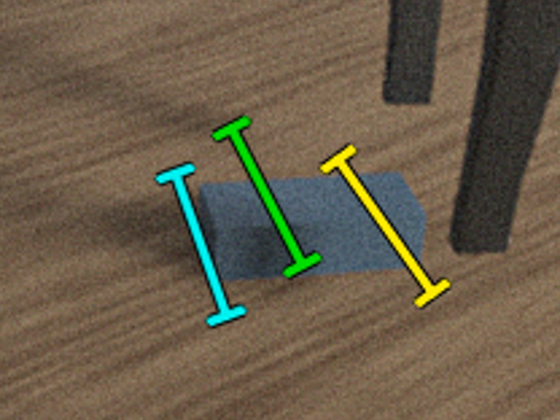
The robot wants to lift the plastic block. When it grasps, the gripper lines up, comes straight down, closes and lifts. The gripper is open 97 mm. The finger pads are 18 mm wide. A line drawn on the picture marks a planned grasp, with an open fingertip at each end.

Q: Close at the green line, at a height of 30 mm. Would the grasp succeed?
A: No.
